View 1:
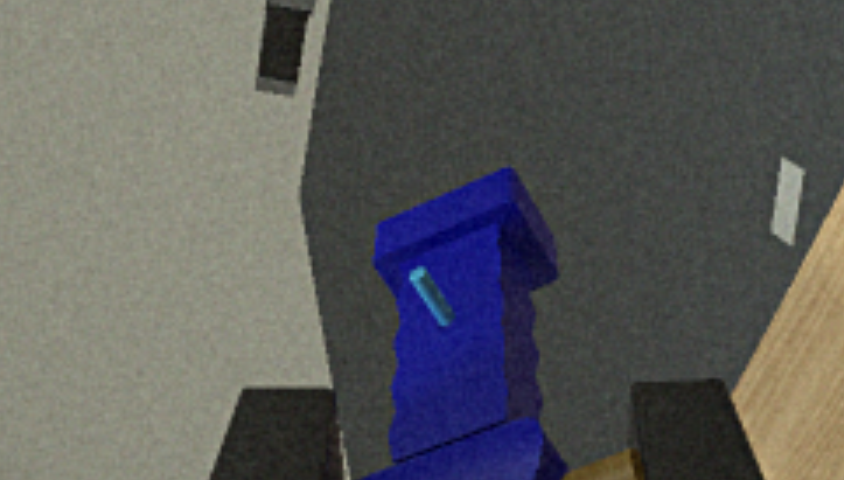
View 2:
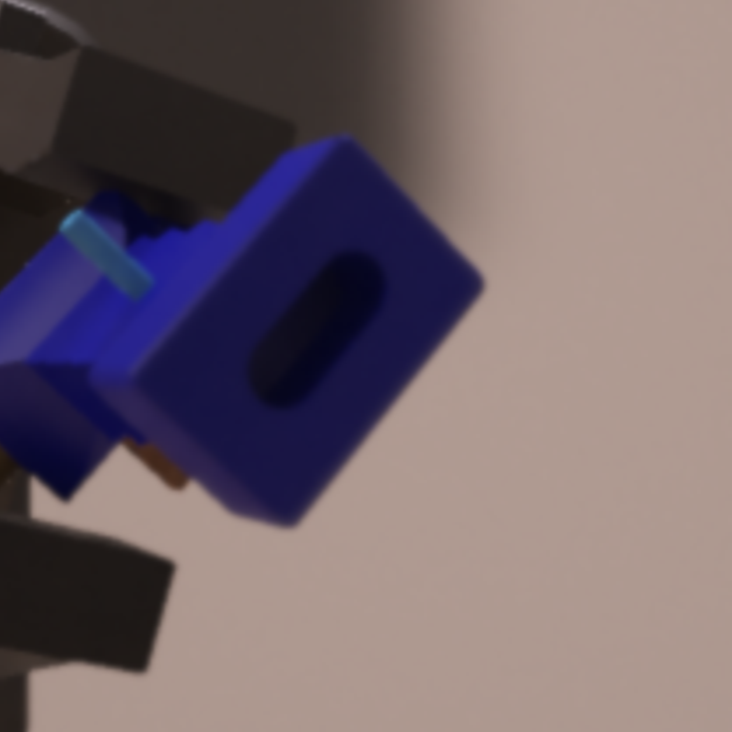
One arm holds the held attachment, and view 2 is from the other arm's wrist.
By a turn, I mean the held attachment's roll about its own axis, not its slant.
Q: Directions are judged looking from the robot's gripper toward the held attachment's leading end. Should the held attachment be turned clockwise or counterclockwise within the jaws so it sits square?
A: clockwise
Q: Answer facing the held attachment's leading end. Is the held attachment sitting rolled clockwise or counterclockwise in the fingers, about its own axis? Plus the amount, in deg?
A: clockwise, 26°
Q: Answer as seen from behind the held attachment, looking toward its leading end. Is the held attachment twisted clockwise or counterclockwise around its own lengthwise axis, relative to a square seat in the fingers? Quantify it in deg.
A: counterclockwise, 26°
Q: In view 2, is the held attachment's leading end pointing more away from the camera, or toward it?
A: toward
